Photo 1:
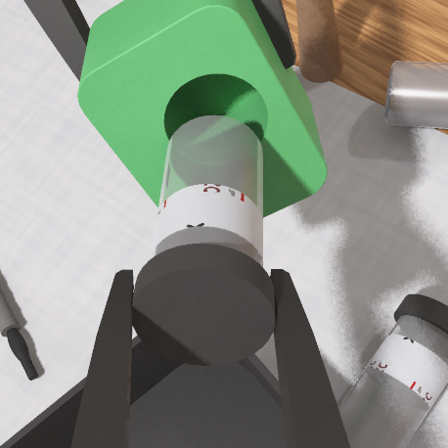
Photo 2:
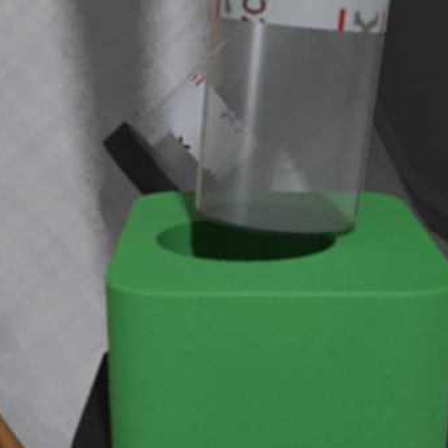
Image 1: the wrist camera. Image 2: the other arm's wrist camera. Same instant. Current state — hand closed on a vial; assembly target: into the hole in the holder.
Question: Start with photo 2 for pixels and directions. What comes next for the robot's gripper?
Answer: Tilt the vial's back end 5° to the left, pivoting on its tip. Shift the vial 4 mm to the left and 7 mm toward the viewer. Then guide it straight in.
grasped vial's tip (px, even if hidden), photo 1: (215, 153)
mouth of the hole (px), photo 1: (215, 121)
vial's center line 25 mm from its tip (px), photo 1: (210, 219)
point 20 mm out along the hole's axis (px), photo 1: (219, 168)
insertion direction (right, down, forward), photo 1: [0.00, -0.68, 0.73]
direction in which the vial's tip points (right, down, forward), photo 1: [0.07, -0.71, 0.70]
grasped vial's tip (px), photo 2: (275, 218)
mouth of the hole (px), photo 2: (246, 238)
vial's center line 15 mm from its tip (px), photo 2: (287, 113)
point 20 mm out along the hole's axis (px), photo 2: (247, 90)
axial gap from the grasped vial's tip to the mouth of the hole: 1 mm
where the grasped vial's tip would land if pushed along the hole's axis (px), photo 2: (275, 225)
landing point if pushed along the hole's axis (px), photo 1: (214, 151)

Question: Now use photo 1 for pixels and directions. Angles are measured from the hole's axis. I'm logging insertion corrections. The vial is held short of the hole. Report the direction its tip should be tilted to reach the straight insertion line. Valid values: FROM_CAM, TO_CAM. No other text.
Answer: FROM_CAM

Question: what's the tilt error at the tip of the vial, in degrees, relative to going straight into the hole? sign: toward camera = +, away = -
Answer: +2°
